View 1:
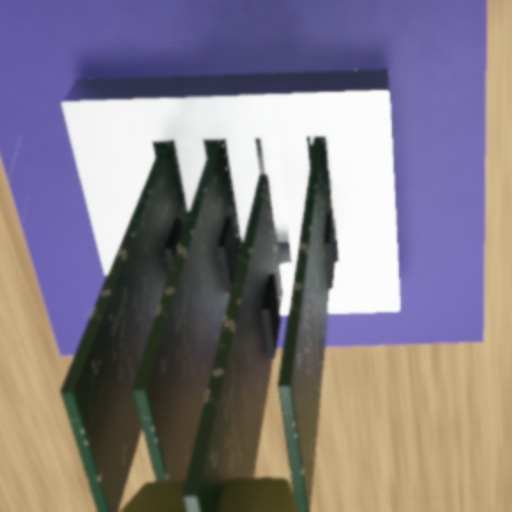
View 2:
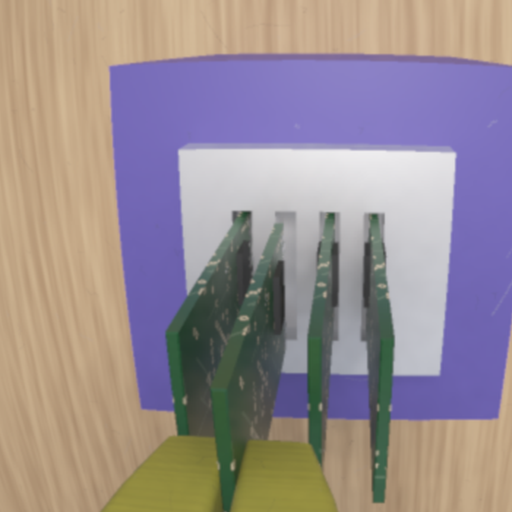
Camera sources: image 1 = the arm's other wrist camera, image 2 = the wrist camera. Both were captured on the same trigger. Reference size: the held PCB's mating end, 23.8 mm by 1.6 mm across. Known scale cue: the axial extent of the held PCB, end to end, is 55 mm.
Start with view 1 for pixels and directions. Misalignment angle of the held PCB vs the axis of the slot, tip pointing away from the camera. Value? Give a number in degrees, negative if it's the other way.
0.0

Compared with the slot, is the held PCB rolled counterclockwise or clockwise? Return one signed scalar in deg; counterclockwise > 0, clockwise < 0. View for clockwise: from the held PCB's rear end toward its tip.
0.0

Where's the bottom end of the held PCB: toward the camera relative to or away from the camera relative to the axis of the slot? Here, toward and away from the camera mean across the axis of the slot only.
away

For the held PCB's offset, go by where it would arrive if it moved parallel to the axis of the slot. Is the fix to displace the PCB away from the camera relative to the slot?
No
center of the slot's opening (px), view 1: [274, 203]
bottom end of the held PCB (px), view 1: [272, 234]
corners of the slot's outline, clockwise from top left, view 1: [253, 137], [277, 136], [293, 264], [271, 264]
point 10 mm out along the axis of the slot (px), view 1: [266, 242]
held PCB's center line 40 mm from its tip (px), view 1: [230, 448]
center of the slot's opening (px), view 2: [286, 277]
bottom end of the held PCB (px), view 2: [280, 287]
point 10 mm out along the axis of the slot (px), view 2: [280, 298]
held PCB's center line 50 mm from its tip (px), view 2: [235, 459]
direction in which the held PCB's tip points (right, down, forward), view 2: [0.02, -0.32, 0.95]
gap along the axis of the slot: 7.0 mm
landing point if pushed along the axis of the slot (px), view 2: [284, 273]
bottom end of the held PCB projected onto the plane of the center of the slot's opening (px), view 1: [277, 207]
